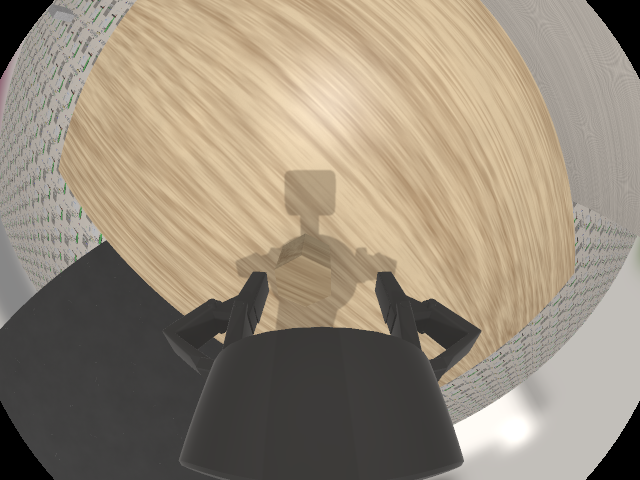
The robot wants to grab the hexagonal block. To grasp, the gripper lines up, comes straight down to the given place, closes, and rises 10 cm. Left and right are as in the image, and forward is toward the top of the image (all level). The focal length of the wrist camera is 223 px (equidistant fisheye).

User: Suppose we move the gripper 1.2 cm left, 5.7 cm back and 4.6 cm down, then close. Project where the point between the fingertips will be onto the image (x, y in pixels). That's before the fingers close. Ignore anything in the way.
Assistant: [308, 303]

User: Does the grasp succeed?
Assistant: No.
